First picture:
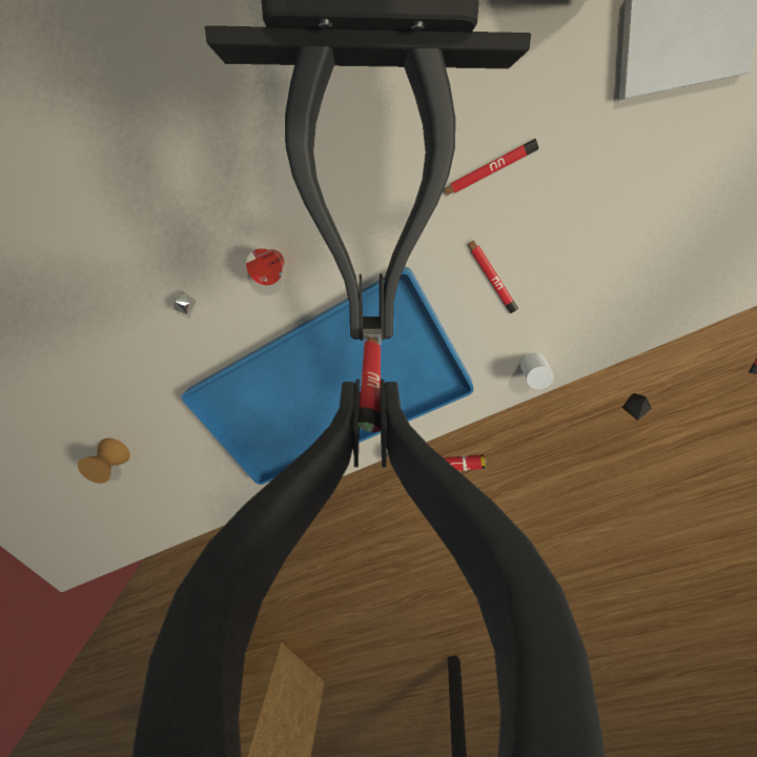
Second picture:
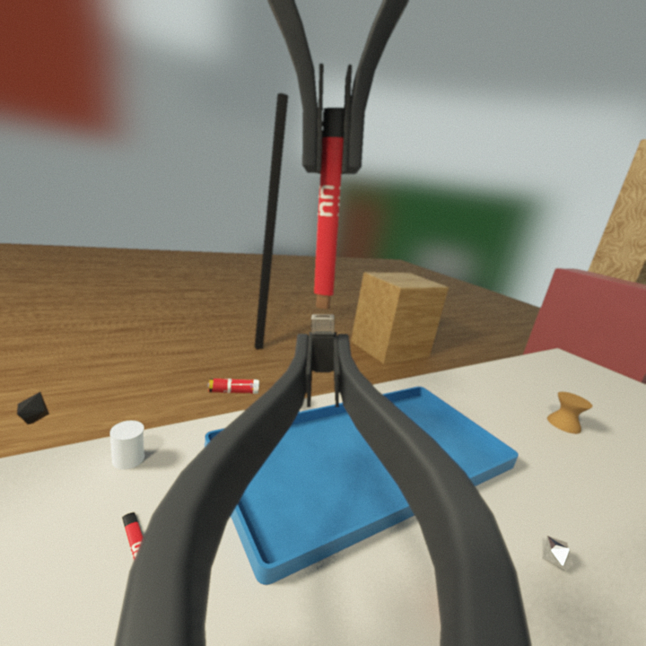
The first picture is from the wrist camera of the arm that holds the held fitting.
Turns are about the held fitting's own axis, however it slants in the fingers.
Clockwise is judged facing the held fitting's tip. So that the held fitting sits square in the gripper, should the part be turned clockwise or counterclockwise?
Clockwise

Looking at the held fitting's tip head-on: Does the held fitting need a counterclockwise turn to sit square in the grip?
No
